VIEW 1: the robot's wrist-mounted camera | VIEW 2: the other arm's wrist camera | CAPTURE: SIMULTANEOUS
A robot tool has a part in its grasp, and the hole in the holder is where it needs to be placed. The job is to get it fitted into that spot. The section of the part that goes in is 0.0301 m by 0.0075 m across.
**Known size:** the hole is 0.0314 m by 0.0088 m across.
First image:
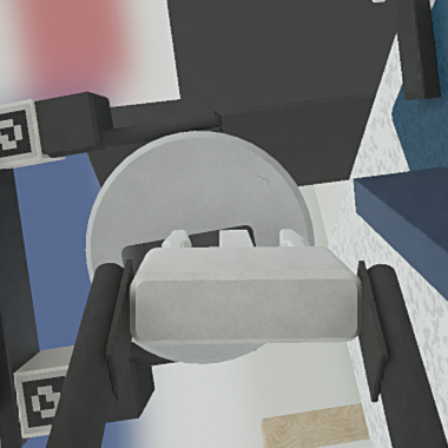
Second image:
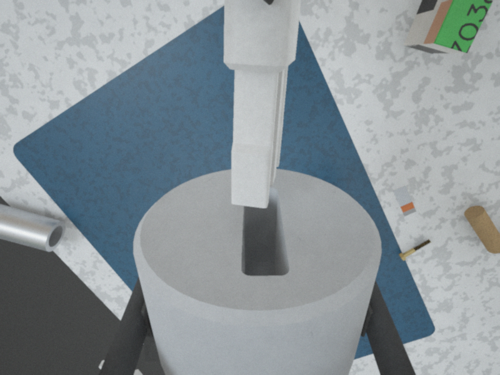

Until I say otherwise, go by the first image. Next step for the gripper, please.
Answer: Tilt the part's back end 5 degrees left and 2 degrees toward the top of the picture, pivoting on its leading end. Turn it 10 degrees counterclockwise, as seen from its back end. Shift the part 10.6 mm left and 2.6 mm toward the bottom of the picture. Then slide it straight in.

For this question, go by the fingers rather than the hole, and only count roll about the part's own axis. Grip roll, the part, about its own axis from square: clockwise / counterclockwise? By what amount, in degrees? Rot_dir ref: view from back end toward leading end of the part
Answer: 0 degrees
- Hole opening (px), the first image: [188, 254]
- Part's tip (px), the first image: [233, 246]
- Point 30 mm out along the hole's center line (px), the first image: [169, 282]
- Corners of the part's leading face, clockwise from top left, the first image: [172, 230], [293, 229], [293, 262], [172, 264]
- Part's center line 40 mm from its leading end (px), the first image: [244, 297]
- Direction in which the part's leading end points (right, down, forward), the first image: [-0.04, 0.03, 1.00]
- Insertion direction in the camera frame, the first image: [0.05, 0.07, 1.00]
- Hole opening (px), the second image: [262, 223]
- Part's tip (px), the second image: [258, 180]
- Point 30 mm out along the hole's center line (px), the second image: [265, 83]
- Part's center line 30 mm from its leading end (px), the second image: [267, 46]
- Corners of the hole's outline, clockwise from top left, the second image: [244, 187], [277, 187], [290, 275], [240, 275]
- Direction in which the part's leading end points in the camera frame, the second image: [-0.05, 0.91, 0.42]
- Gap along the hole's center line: 4.8 mm
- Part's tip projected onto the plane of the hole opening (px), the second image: [258, 197]
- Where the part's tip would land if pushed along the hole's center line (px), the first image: [234, 243]

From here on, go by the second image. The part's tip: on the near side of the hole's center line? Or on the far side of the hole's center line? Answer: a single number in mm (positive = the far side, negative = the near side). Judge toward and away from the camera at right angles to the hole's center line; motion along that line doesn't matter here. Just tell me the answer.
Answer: 10.9

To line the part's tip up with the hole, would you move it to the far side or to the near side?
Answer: Near side
